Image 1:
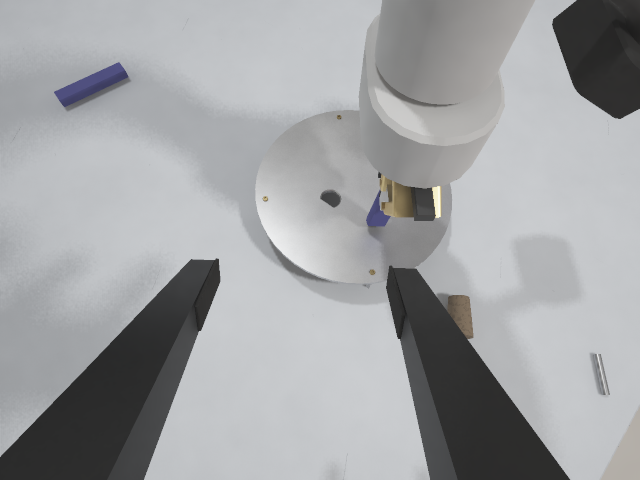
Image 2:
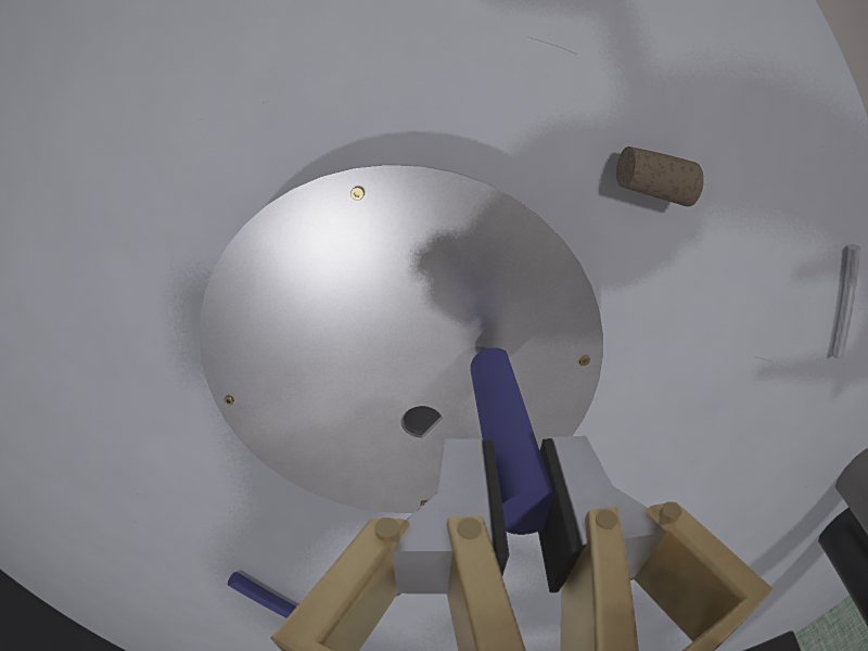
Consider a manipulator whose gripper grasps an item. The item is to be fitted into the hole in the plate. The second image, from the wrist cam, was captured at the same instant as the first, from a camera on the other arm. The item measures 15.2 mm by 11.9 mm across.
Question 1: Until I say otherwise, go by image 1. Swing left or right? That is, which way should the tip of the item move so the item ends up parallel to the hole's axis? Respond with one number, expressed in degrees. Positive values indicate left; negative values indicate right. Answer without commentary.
-3

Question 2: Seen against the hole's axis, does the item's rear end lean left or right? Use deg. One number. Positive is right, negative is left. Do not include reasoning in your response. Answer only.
+3
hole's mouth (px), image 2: (422, 422)
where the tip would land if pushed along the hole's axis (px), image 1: (374, 226)

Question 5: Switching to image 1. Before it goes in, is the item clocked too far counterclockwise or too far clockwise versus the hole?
counterclockwise

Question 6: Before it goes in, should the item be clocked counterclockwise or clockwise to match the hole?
clockwise
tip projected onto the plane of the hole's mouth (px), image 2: (488, 351)
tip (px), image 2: (492, 367)

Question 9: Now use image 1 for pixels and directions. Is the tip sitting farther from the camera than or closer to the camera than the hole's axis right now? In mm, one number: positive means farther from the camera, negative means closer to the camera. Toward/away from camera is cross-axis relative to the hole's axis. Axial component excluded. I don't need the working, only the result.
-14.7

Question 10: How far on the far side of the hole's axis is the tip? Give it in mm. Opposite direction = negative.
-14.7
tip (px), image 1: (376, 221)
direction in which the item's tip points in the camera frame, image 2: [-0.02, -0.44, 0.90]
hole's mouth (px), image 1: (330, 198)
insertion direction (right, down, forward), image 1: [-0.04, 0.39, 0.92]
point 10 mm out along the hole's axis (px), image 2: (422, 439)
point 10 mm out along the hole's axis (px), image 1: (331, 192)
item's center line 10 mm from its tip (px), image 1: (379, 215)

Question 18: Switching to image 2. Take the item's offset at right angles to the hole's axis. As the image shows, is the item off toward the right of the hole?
Yes

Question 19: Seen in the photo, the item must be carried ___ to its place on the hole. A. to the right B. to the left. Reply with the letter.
B
